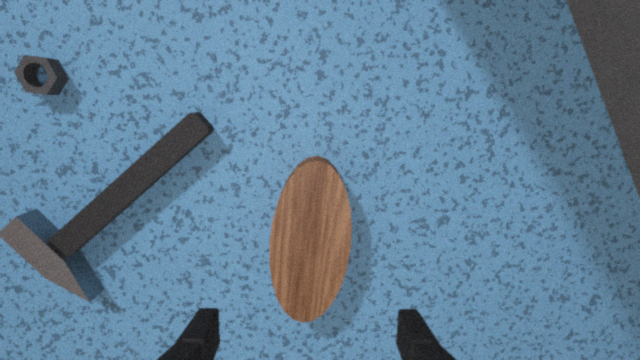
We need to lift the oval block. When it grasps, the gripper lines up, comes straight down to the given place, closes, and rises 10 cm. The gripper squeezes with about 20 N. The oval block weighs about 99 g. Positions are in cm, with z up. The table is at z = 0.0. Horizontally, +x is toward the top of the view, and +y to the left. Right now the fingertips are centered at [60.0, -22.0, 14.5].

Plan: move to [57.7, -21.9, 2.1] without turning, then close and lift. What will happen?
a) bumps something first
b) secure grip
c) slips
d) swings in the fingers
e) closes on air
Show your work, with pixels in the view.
Open fingertips: [259, 258] and [358, 259]
Their height above the table: 2.1 cm
Way in: clear.
The fingers overlap it by 0.7 cm from their tips.
Width at the pads: 5.9 cm
Once gripped, the pads press on it about 5° from head-on.
Weight: about 99 g
Center of mass: [310, 238], 1.4 cm horizontally from the middle of where it's gripped
The pads can hold that.
Answer: b
